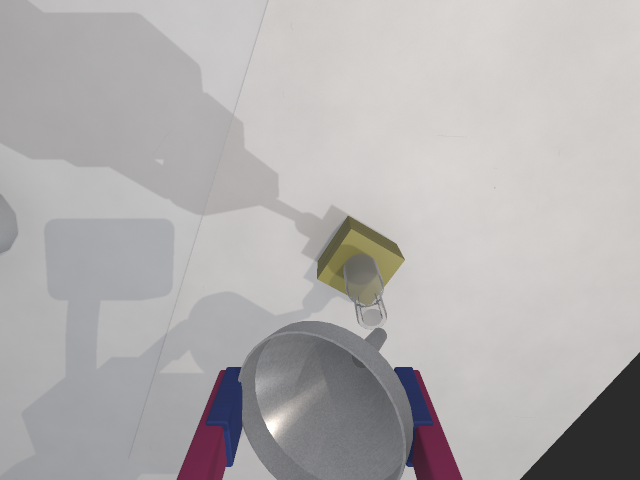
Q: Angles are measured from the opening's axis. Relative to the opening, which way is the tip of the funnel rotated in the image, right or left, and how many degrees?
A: Right, 22 degrees

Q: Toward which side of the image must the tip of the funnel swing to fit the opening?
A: Left

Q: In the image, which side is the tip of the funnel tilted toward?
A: Right

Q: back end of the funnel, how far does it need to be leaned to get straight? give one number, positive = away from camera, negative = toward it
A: +20°

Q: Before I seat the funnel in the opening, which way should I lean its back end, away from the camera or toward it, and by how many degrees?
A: Away from the camera, by 20 degrees.

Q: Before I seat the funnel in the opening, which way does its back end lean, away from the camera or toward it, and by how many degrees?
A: Toward the camera, by 20 degrees.

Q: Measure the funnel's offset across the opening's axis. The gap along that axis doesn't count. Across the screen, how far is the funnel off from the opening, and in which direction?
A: 2 mm to the right

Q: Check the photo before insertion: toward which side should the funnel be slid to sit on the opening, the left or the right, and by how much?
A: The left, 2 mm
